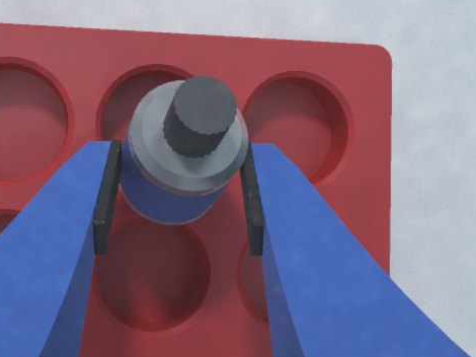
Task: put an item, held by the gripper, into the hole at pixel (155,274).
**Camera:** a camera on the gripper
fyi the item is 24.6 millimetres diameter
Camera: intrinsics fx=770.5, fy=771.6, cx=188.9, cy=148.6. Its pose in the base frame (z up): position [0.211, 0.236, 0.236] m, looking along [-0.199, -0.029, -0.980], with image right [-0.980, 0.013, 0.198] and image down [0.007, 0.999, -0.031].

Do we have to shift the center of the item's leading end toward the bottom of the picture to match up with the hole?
yes

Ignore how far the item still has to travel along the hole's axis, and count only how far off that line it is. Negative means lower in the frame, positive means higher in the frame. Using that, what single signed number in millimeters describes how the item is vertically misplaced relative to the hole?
+23 mm

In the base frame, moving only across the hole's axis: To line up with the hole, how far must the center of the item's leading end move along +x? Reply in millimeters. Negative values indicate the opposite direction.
2

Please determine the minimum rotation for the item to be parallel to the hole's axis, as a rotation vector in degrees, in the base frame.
[-20, 1, 0]

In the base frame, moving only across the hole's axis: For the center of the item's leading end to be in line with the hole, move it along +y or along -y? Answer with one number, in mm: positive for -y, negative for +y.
-23

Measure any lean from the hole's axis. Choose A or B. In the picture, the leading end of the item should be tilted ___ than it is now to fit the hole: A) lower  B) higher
B

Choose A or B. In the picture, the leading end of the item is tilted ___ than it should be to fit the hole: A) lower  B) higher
A

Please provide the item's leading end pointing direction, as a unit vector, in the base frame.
[0.03, 0.35, -0.94]
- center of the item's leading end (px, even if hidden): (167, 177)
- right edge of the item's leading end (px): (210, 177)
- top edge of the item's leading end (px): (164, 137)
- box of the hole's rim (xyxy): [97, 216, 211, 332]
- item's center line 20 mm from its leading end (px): (184, 144)
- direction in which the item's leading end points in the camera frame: [-0.21, 0.38, 0.90]
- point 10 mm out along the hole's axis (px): (162, 280)
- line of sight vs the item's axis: 22.9°

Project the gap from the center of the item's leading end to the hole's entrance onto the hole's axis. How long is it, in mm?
Unclear from nearly end-on: roughly 0 to 15 mm. A side view would settle it.
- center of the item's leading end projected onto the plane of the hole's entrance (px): (164, 177)
